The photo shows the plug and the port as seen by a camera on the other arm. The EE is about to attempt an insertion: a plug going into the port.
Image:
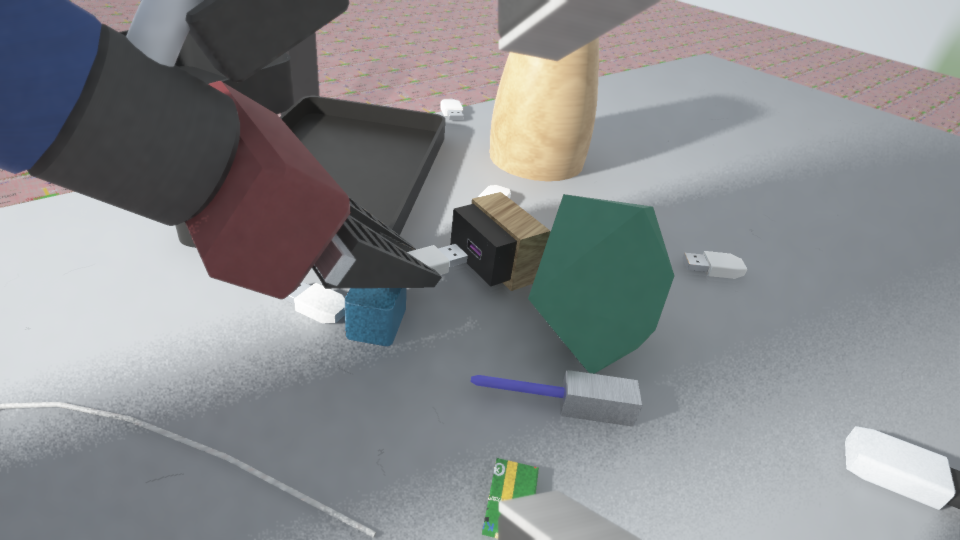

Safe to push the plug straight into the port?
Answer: Yes. It's lined up and straight, so push it straight in.
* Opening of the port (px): (474, 249)
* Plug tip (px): (461, 252)
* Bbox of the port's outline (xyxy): [467, 239, 481, 259]
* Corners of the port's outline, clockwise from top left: (468, 239), (481, 251), (480, 259), (467, 247)
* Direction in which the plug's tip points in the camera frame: [0.84, -0.26, 0.48]
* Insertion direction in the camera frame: [0.84, -0.26, 0.48]

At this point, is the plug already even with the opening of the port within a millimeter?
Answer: No
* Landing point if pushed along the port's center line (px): (473, 249)
